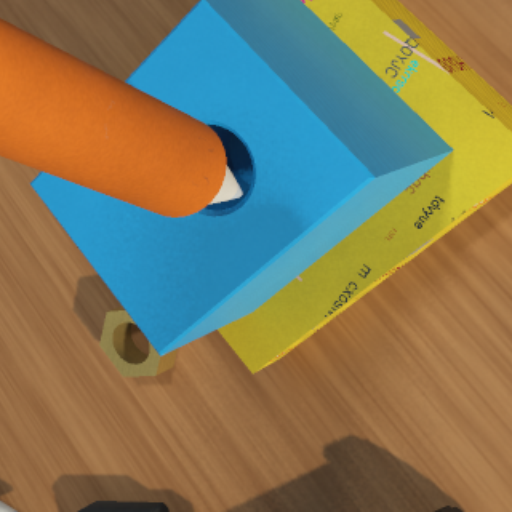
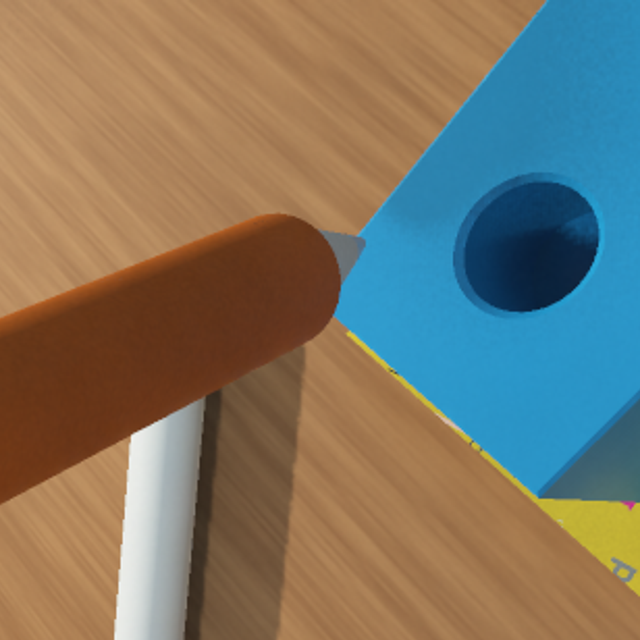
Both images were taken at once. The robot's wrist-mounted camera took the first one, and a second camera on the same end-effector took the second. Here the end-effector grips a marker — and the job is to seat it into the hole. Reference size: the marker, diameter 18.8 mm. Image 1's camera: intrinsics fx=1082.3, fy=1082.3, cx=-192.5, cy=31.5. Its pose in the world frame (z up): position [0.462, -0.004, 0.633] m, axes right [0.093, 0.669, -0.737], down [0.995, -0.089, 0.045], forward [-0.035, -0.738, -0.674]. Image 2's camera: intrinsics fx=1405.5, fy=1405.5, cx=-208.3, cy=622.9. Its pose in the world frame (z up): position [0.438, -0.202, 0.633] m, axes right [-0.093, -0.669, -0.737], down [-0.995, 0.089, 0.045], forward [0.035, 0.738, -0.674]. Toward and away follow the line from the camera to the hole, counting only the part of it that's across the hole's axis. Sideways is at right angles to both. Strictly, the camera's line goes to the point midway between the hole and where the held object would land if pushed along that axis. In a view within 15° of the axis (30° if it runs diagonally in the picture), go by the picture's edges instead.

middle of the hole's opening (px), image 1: (208, 167)
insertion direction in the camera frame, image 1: [0.74, -0.05, 0.67]
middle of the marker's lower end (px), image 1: (237, 193)
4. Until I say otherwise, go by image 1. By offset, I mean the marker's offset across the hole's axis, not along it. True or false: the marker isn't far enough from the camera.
True
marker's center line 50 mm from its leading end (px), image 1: (110, 137)
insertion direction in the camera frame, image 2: [0.74, -0.05, 0.67]
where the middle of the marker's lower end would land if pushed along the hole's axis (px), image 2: (417, 260)
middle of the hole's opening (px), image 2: (526, 246)
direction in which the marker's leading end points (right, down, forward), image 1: [0.69, 0.29, 0.66]
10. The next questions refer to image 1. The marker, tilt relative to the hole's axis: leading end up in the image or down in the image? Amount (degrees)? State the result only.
down, 17.6 degrees
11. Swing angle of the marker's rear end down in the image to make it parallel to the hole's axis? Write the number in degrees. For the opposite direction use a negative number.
17.6
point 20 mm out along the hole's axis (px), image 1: (162, 180)
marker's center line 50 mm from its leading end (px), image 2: (184, 324)
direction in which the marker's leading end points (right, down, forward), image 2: [0.70, -0.37, 0.61]
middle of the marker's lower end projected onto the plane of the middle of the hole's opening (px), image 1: (281, 179)
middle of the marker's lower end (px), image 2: (360, 243)
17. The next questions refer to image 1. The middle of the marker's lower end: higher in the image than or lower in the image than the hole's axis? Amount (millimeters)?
lower, 7 mm
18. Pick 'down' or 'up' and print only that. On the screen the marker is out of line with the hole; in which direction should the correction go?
up
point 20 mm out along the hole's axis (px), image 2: (471, 227)
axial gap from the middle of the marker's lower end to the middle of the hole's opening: 20 mm
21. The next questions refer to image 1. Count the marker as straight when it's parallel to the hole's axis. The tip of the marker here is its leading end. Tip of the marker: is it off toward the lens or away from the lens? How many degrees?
Away from the lens, 8.1°
